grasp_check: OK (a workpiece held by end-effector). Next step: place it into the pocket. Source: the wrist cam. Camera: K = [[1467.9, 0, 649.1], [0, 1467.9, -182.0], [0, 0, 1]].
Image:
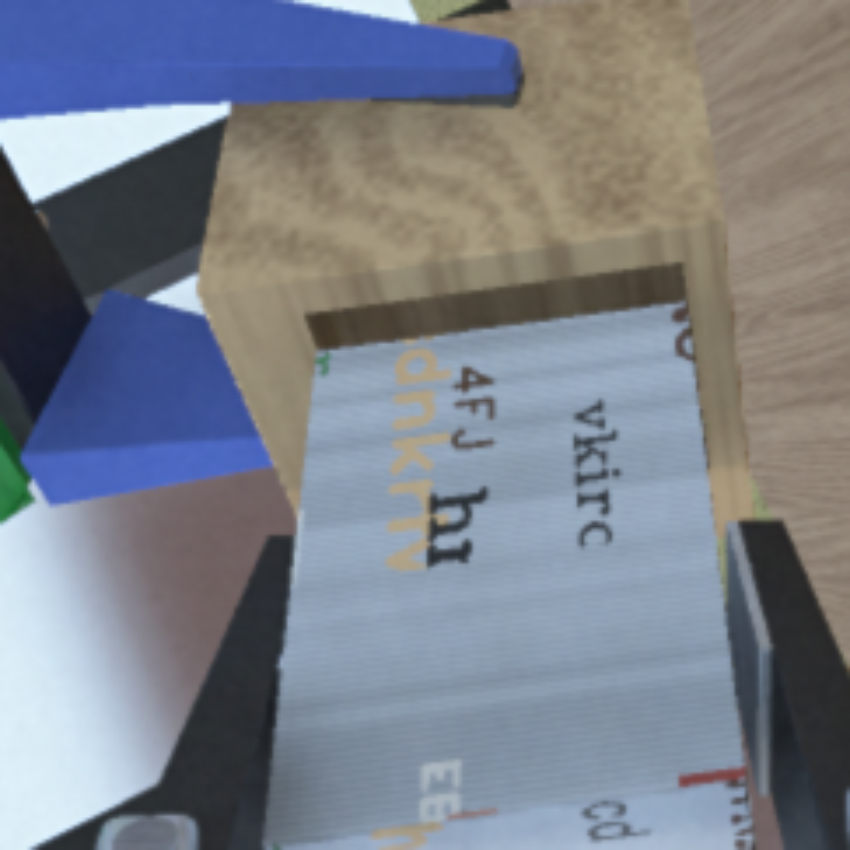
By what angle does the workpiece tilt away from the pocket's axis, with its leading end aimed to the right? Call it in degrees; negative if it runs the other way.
0

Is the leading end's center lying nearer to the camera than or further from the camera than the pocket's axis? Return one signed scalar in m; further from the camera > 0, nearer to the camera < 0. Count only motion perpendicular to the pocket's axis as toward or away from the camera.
0.0002

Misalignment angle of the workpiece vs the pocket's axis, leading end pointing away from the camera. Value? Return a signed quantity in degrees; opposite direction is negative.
0

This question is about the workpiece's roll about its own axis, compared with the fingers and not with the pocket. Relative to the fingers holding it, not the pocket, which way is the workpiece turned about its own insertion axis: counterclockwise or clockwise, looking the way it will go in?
Counterclockwise

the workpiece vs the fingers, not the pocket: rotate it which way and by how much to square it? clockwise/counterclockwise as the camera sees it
clockwise, 8°

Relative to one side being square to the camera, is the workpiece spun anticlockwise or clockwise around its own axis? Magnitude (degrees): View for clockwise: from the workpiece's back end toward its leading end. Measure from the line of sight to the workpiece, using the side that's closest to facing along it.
Anticlockwise, 7 degrees

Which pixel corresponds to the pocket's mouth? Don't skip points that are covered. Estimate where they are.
(521, 396)

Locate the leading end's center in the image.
(528, 429)

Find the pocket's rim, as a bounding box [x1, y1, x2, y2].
[303, 261, 709, 514]

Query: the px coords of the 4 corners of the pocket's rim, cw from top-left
(303, 314), (682, 261), (709, 468), (380, 514)

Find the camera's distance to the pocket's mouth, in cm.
18.4 cm

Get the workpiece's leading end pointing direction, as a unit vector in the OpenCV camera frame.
[-0.09, -0.58, 0.81]

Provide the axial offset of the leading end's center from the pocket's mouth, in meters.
0.0040 m

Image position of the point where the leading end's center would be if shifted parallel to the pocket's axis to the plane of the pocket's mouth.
(527, 397)
